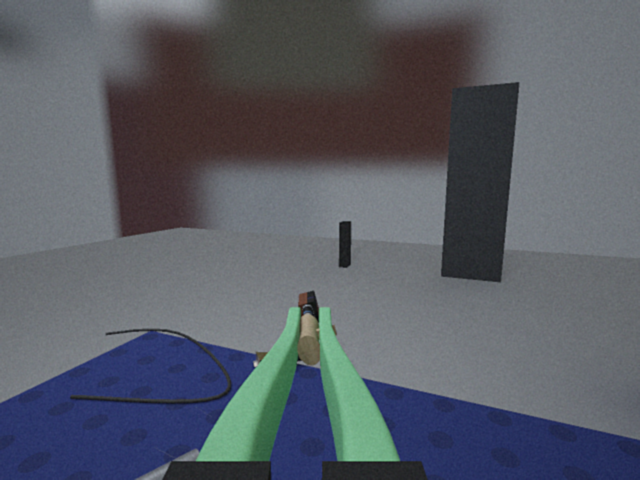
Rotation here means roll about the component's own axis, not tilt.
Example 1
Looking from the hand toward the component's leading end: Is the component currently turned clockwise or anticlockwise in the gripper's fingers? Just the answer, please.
anticlockwise
